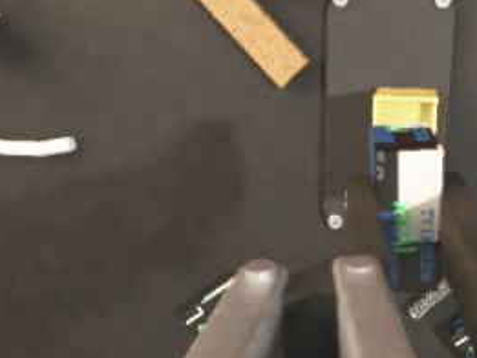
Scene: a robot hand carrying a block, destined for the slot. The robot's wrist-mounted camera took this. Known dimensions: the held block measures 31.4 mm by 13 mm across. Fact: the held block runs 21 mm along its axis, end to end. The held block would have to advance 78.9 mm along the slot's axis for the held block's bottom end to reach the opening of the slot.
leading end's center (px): [398, 189]
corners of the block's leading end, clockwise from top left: [369, 125], [428, 122], [425, 249], [371, 251]
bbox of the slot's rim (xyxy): [373, 100, 433, 208]
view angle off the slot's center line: 10°
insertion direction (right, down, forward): [0.14, -0.28, 0.95]
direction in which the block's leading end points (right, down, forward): [0.01, -0.41, 0.91]
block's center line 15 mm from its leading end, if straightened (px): [396, 205]
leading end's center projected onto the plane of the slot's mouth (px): [405, 137]
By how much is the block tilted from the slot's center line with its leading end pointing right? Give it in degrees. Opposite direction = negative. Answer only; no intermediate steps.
-8
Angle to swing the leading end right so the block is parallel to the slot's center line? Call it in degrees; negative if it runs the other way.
8
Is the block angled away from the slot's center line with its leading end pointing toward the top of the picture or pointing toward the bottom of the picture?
up
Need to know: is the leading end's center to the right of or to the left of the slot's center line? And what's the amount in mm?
right, 0.8 mm
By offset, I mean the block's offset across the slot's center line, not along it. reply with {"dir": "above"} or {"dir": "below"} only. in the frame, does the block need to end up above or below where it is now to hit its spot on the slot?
{"dir": "below"}
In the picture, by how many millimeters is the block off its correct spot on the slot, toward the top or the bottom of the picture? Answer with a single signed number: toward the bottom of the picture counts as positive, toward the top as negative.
-6.1 mm
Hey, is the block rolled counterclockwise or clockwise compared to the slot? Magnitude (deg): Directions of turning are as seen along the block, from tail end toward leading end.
counterclockwise, 3°
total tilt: 11°
